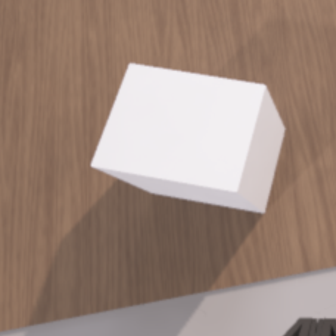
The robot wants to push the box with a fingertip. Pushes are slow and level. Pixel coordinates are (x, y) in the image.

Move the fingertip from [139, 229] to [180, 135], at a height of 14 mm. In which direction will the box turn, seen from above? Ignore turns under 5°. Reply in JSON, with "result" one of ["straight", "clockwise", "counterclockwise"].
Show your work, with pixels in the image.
In the image, it goes mostly up.
The center of mass is at [202, 144]. Projected to the push's height, it's at [212, 153].
The push's line passes left of the center of mass.
Pushing up, left of the center of mass, turns it clockwise.
Answer: {"result": "clockwise"}
